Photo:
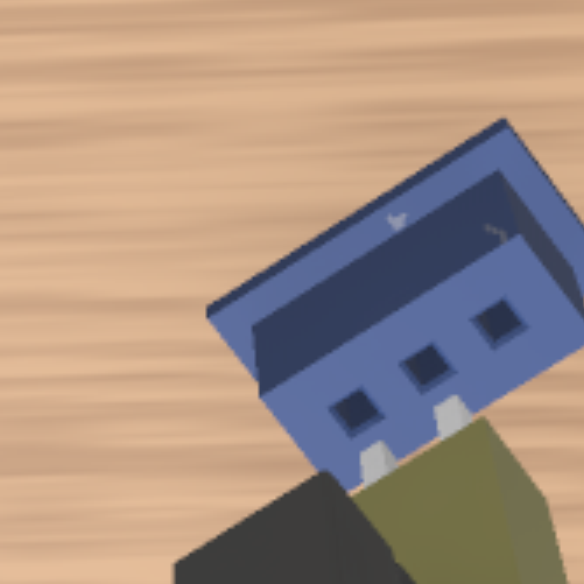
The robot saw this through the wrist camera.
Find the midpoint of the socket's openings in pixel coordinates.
(427, 368)

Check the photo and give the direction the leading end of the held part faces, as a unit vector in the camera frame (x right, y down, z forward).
[0.04, -0.24, 0.97]

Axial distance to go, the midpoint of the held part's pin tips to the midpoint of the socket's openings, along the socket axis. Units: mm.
7 mm

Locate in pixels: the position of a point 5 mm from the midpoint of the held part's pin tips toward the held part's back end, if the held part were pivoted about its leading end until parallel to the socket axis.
(387, 506)

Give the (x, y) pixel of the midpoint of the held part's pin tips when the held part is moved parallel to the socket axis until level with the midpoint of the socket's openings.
(367, 394)

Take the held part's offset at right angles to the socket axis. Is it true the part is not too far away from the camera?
No

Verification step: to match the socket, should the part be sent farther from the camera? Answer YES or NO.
NO

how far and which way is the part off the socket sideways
4 mm left

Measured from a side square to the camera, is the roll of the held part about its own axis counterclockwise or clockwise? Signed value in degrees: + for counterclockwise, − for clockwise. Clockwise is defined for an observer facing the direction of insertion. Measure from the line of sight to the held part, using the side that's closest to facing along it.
27
